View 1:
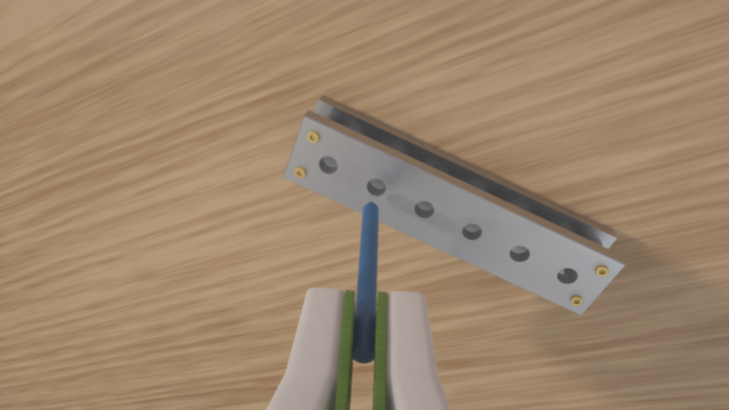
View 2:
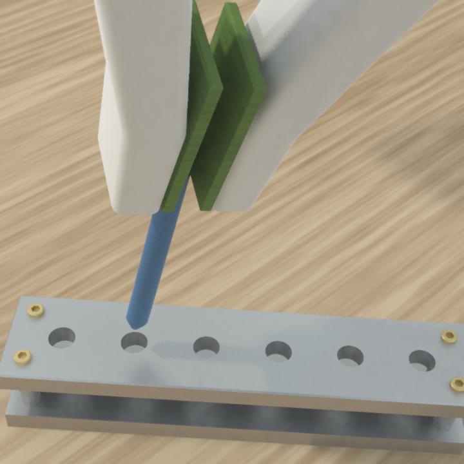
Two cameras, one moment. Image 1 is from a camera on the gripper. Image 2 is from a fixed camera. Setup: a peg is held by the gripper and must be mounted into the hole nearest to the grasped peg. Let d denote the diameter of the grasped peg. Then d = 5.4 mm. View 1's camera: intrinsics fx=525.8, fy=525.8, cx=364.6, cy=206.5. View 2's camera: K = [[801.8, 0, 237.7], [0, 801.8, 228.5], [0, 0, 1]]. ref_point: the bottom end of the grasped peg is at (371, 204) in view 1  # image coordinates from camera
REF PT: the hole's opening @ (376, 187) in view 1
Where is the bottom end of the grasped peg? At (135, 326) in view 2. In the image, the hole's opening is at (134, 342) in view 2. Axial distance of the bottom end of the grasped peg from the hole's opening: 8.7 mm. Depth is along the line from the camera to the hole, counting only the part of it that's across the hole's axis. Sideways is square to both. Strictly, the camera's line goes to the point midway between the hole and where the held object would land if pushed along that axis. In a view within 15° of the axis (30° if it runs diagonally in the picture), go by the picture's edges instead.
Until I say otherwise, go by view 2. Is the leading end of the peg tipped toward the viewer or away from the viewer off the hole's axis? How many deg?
3° away

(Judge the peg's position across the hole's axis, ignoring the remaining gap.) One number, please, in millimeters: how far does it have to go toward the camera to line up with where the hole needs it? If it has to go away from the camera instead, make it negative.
-1.8 mm

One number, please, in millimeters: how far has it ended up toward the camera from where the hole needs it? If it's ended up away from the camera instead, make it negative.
+1.8 mm

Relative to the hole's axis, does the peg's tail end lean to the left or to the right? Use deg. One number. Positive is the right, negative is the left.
11

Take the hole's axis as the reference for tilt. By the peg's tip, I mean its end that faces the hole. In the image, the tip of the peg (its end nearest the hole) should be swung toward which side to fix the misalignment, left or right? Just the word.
right
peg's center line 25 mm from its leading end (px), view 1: (368, 252)
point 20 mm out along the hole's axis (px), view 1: (363, 216)
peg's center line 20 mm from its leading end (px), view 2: (149, 272)
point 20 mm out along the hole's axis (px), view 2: (131, 289)
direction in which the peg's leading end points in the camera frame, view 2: [-0.25, 0.68, 0.69]
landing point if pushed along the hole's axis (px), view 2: (136, 348)
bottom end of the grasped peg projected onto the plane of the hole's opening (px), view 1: (376, 192)

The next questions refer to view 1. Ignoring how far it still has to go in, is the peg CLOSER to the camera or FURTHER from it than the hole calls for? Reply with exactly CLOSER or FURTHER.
FURTHER

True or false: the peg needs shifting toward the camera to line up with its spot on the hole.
True

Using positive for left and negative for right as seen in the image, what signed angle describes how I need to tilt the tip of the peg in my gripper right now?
-11°
